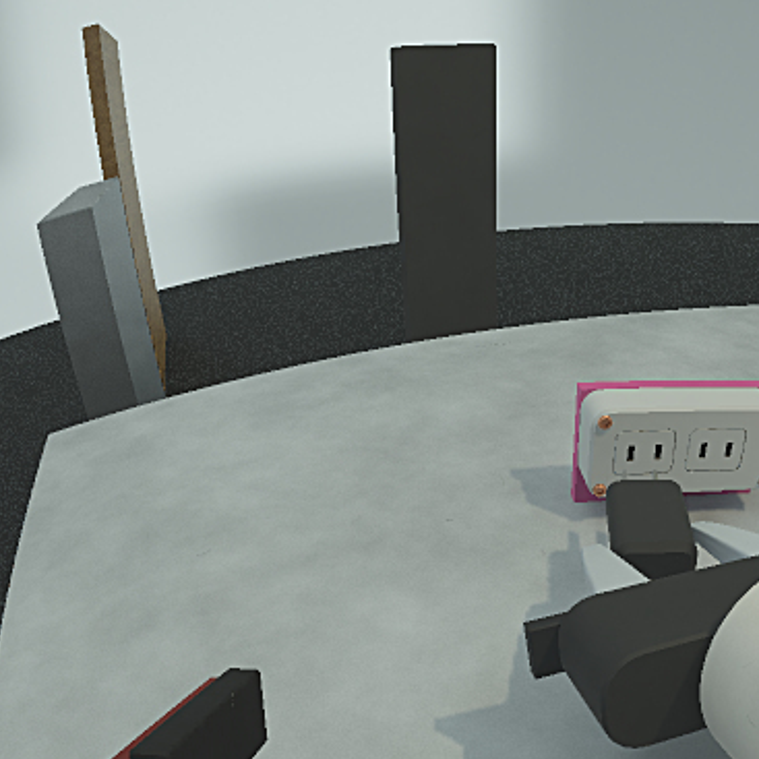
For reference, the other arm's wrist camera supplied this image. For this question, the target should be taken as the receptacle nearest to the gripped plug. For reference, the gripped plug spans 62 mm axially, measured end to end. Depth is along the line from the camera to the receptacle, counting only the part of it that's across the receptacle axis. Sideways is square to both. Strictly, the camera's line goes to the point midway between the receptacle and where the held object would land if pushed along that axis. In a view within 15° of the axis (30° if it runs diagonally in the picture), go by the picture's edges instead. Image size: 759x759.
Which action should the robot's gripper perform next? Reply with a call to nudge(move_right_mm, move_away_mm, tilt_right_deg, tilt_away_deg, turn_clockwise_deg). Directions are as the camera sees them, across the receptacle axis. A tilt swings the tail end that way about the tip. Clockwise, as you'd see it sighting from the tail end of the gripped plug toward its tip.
nudge(7.1, 4.7, 9, 5, 4)
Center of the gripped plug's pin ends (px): (638, 475)
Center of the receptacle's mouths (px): (644, 452)
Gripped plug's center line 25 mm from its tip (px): (645, 509)
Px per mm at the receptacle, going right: 2.2
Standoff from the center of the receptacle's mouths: 19.4 mm
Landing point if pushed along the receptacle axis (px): (626, 453)
